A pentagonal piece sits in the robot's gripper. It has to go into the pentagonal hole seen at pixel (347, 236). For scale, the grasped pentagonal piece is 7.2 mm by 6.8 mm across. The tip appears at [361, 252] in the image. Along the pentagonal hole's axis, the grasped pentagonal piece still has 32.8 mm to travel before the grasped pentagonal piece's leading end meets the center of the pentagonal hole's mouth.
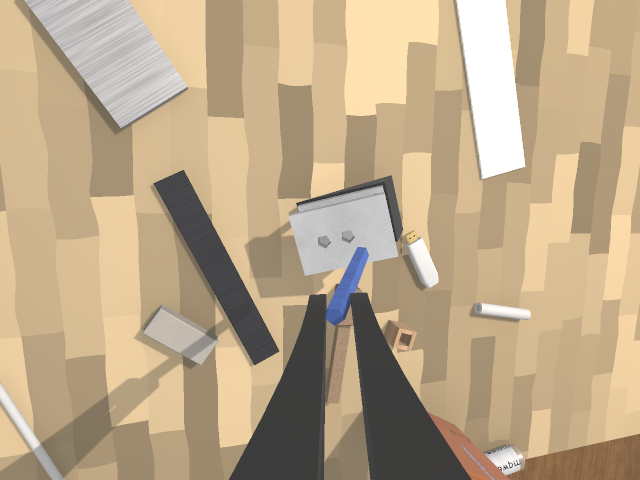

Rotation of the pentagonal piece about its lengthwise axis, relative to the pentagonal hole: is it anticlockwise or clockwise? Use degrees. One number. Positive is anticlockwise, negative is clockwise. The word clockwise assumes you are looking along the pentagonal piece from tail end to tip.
-11
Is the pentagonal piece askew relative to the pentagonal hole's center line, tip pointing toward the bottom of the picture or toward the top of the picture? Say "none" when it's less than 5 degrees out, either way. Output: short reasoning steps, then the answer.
Tip at [361, 252]
50 mm back along its center line: [345, 290]
If it were straight, that would be at [360, 290]
The difference has a component of 1.9 px toward the bottom of the picture
At about 2.41 px/mm, that's 1.9 / 2.41 = 0.8 mm
Its tail end leans asin(0.8 / 50) = 1° that way, so its tip points toward the top of the picture
Final answer: none
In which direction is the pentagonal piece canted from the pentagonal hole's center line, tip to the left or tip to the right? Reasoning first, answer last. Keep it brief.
Tip at [361, 252]
50 mm back along its center line: [345, 290]
If it were straight, that would be at [360, 290]
The difference has a component of 14.8 px to the left
At about 2.59 px/mm, that's 14.8 / 2.59 = 5.7 mm
Its tail end leans asin(5.7 / 50) = 7° that way, so its tip points to the right
Final answer: Right
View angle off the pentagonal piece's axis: 19 degrees
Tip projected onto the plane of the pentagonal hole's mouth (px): [362, 236]
